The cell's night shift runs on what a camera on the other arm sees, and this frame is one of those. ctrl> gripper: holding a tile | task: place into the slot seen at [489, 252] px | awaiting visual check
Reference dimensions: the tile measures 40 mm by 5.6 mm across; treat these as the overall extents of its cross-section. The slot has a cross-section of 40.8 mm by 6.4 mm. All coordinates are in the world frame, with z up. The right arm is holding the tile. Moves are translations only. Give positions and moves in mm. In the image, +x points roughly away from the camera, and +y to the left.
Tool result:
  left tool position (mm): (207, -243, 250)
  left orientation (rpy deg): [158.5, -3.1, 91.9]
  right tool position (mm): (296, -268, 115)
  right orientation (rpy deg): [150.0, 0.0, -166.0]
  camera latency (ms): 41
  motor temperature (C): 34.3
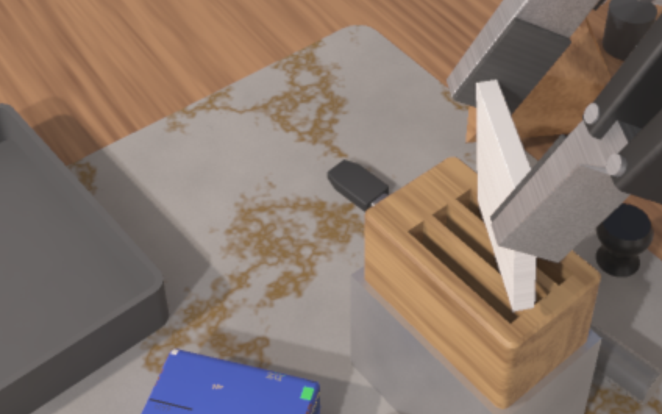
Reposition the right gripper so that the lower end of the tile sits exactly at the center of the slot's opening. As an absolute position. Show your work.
Now at (296, -268, 115)
Move by (4, 4, -6)
x: 296 + 4 = 300
y: -268 + 4 = -264
z: 115 - 6 = 109
Final answer: (300, -264, 109)
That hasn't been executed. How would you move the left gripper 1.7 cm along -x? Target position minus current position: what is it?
(-17, 0, 0)
